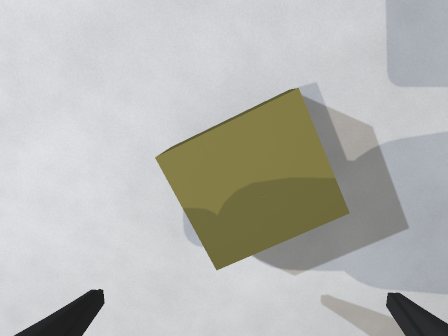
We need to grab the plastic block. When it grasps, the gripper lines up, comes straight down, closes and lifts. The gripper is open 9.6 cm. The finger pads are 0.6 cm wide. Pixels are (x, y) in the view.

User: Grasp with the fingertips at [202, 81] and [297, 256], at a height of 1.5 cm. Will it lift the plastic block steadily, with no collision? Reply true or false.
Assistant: true
